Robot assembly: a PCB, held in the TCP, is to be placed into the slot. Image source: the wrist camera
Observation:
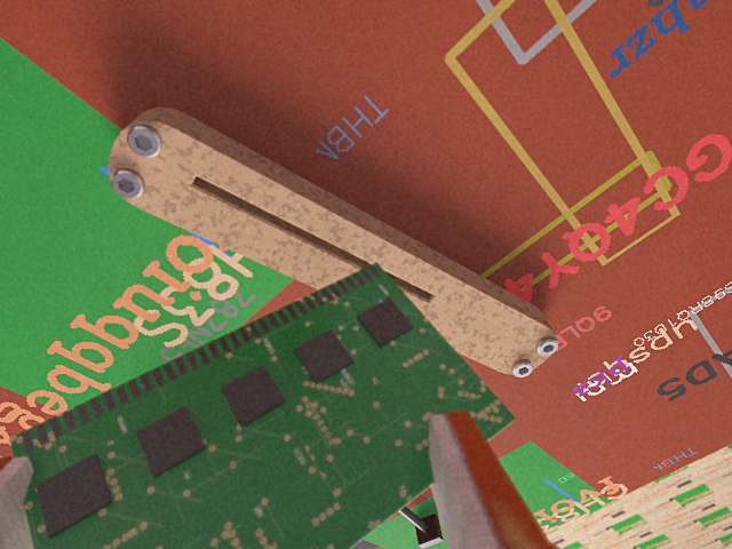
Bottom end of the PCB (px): (224, 336)
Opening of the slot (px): (325, 246)
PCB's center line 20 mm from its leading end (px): (275, 424)
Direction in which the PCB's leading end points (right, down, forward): [-0.57, -0.66, 0.48]
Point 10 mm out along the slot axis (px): (326, 267)
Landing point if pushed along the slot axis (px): (248, 237)
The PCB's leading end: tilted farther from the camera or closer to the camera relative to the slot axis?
Closer
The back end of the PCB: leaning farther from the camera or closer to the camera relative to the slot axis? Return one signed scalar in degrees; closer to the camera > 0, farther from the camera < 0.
-12
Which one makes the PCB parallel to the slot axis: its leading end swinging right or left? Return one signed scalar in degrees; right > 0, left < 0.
33
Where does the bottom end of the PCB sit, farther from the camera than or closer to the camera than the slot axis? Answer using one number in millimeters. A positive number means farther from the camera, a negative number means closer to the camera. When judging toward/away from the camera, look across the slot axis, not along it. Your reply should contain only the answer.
0.0
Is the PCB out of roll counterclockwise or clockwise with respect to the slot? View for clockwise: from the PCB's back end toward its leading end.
Counterclockwise
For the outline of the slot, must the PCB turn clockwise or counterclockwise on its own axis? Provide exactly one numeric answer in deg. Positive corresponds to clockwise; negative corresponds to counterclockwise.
34
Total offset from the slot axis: 19.7 mm
